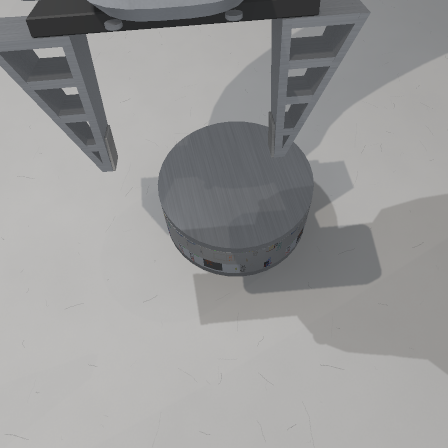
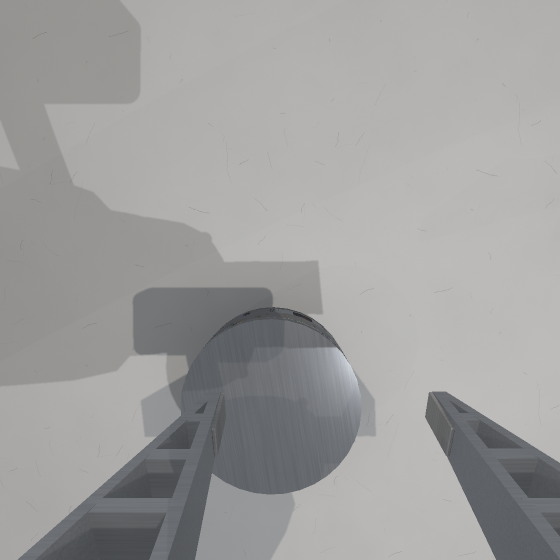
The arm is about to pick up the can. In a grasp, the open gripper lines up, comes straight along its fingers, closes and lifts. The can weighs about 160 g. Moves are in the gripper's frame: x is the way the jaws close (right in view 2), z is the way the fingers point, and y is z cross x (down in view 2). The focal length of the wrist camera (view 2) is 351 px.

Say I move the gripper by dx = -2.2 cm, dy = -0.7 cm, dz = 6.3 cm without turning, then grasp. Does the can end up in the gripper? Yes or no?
No

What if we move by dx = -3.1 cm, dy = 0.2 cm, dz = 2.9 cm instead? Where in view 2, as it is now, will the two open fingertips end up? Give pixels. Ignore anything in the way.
(160, 358) and (319, 357)

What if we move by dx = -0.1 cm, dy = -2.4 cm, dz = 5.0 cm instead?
(238, 279) and (386, 278)

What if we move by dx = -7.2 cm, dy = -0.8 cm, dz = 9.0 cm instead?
(119, 283) and (234, 283)
